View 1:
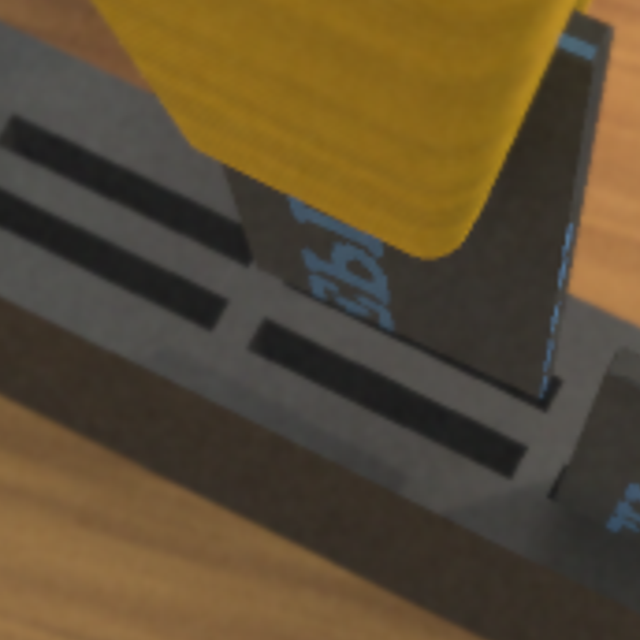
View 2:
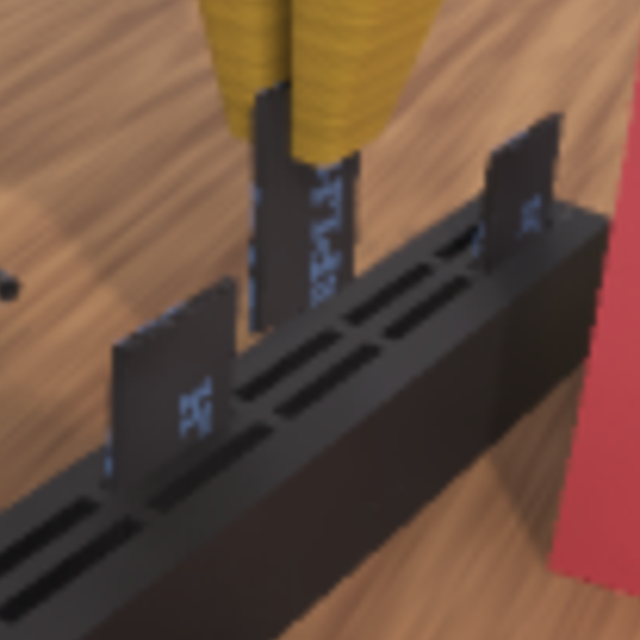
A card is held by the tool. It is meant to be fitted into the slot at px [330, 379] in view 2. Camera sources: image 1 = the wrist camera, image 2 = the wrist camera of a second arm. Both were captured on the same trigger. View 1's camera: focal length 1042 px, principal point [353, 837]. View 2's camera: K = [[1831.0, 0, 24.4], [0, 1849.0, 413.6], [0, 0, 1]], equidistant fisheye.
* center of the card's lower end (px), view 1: [402, 321]
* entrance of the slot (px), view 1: [422, 331]
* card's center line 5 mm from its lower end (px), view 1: [398, 283]
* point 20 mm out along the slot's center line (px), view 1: [434, 156]
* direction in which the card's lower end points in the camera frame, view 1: [0.10, 0.04, 0.99]
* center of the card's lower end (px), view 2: [302, 307]
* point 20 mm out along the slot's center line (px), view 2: [344, 244]
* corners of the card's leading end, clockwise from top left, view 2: [247, 334], [340, 279], [353, 283], [261, 338]
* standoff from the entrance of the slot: 9.3 mm
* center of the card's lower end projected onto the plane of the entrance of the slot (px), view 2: [296, 368]
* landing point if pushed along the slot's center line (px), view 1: [400, 385]
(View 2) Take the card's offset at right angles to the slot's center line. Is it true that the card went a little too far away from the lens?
Yes
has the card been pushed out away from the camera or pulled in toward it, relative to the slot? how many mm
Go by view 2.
pushed out away from the camera, 1.9 mm
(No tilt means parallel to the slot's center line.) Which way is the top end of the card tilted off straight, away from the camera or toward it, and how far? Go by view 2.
Away from the camera, 5 degrees
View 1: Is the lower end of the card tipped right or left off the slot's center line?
right
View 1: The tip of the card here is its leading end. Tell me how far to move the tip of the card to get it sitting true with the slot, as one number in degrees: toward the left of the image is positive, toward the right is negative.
4°
